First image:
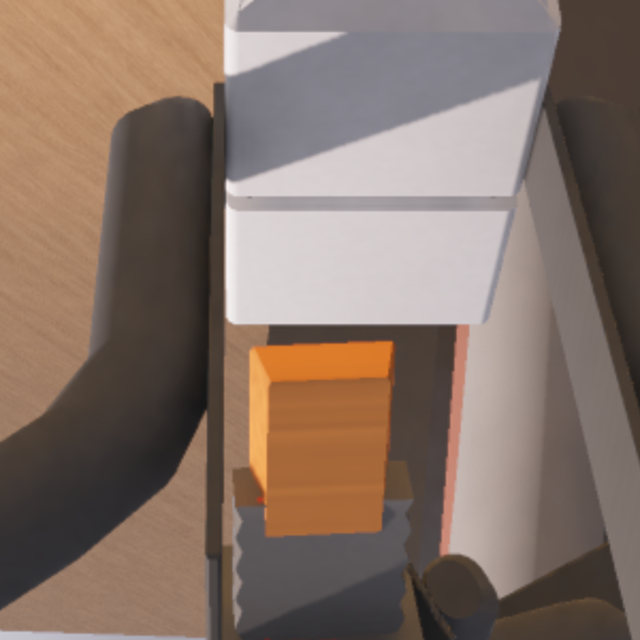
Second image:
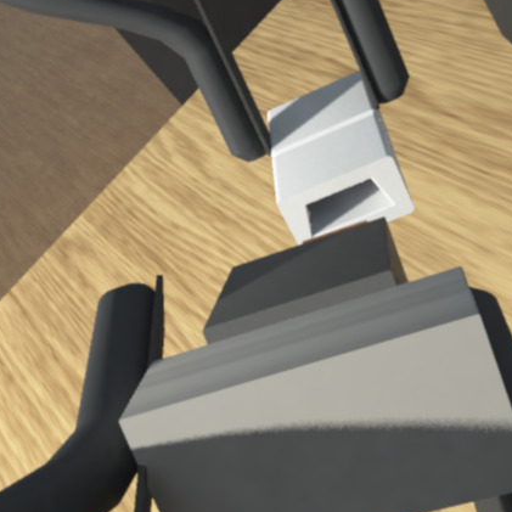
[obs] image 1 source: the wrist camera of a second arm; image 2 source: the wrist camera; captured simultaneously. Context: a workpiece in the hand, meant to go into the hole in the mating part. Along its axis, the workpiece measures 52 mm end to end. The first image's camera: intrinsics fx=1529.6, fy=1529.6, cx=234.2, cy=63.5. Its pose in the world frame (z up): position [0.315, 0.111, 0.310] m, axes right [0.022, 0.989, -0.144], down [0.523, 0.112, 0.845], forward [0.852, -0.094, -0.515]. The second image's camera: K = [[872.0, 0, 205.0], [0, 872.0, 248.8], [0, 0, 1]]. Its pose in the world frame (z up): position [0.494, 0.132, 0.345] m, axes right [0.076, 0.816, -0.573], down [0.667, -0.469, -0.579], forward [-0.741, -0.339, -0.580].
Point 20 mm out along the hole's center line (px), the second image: (366,299)
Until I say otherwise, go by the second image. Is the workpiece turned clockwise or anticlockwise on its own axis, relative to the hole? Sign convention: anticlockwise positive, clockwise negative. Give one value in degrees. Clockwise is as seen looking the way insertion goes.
-3
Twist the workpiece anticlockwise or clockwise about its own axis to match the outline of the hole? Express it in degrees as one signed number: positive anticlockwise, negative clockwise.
+3
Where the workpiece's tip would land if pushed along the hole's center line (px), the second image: (330,200)
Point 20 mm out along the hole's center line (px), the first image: (338,406)
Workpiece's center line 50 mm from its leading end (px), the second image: (322,437)
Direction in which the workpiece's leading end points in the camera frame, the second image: [0.17, -0.28, 0.95]
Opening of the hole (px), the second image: (345,206)
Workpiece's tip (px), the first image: (326,361)
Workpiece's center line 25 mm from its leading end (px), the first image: (317,616)
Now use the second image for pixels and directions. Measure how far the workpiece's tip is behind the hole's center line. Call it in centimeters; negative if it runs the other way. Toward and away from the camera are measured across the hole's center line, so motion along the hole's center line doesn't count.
-0.1
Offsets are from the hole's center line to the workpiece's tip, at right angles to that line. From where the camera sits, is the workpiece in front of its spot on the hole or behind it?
in front
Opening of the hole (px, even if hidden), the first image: (354,258)
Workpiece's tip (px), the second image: (339,243)
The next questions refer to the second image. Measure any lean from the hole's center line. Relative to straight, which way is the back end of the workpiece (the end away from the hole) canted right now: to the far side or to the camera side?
Camera side
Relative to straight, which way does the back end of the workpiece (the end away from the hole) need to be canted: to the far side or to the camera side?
Far side
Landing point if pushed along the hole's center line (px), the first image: (333,281)
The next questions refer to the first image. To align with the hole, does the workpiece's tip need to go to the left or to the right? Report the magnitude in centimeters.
Right, 0.1 cm
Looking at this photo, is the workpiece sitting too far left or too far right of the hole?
It's sitting too far left.
